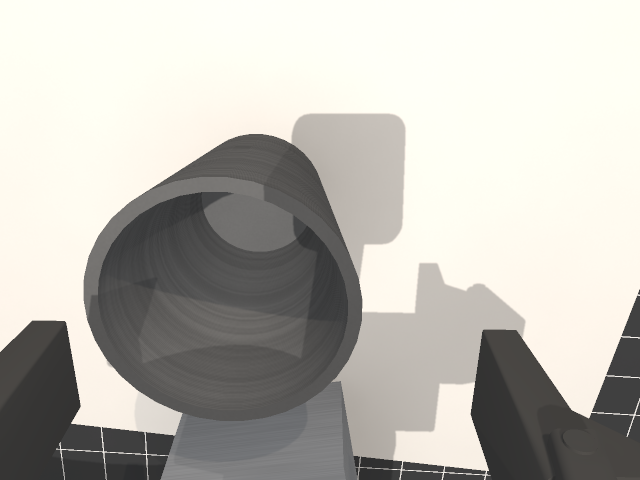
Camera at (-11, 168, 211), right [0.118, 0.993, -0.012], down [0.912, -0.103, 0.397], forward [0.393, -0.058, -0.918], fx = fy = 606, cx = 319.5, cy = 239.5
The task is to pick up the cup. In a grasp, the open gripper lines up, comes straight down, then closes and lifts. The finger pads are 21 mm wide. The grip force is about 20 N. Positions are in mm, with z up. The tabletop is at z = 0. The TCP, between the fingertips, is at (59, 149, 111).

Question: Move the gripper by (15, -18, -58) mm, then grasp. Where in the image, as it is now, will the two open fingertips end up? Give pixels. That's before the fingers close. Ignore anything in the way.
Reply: (105, 296) and (373, 302)

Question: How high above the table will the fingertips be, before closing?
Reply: 53 mm

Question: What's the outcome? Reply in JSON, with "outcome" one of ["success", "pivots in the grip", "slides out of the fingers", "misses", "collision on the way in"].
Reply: {"outcome": "success"}
